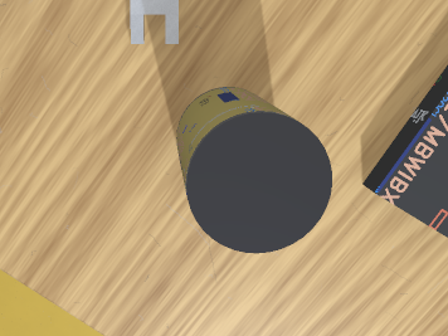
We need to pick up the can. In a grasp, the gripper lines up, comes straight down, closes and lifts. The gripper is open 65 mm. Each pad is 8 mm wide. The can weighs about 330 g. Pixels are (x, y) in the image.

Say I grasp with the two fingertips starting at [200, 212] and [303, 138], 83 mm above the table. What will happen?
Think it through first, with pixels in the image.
Way in: a finger hits the can at [320, 145].
Answer: A finger hits the can on the way in.
